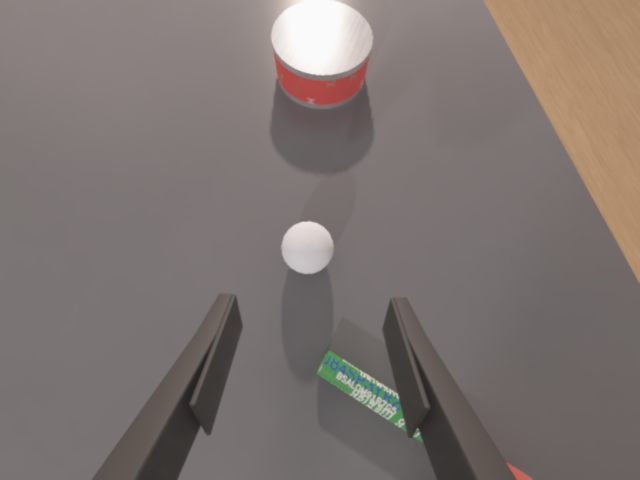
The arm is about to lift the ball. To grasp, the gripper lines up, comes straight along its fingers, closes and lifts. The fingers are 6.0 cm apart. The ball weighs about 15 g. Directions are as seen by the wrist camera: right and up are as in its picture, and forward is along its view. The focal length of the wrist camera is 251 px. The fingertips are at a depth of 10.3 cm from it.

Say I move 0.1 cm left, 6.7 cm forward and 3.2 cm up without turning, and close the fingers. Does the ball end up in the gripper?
Yes.
